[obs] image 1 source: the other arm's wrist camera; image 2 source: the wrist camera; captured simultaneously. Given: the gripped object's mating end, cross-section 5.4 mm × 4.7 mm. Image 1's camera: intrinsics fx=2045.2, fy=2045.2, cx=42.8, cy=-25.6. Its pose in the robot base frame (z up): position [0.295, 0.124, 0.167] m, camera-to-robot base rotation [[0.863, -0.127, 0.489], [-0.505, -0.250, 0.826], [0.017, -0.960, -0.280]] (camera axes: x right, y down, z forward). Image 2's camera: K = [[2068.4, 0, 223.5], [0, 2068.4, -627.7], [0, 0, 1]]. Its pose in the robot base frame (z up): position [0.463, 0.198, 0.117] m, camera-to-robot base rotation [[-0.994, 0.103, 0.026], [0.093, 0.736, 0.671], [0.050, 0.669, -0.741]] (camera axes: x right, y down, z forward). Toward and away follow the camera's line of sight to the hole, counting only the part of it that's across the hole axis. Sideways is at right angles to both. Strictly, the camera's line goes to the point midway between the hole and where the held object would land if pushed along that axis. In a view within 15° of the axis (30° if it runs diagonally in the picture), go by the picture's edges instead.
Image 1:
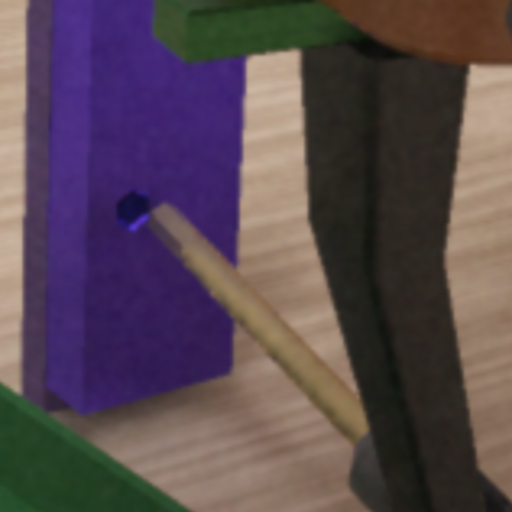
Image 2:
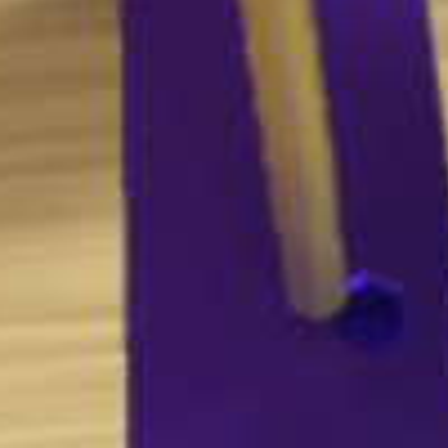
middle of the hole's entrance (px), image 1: [132, 209]
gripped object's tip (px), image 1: [160, 215]
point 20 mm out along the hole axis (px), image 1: [204, 254]
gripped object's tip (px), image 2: [318, 295]
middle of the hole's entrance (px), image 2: [369, 313]
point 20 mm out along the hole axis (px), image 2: [357, 204]
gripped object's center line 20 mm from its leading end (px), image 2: [294, 129]
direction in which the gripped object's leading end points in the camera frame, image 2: [0.12, 0.88, 0.46]
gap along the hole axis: 1.6 mm
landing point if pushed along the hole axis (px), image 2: [319, 303]
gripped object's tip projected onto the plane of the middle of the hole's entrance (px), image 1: [154, 211]

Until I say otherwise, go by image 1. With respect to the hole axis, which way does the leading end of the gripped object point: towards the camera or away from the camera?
towards

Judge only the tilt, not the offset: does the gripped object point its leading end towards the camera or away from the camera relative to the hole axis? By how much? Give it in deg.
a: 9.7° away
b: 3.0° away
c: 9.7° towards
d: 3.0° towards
c

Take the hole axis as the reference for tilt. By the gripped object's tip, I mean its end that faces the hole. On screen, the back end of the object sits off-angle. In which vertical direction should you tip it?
Up

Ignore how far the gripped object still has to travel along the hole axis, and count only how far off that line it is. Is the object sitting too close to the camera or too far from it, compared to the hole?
Too far

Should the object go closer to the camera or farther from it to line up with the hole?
Closer

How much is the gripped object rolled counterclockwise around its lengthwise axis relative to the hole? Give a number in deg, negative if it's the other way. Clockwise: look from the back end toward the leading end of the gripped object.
-0.9
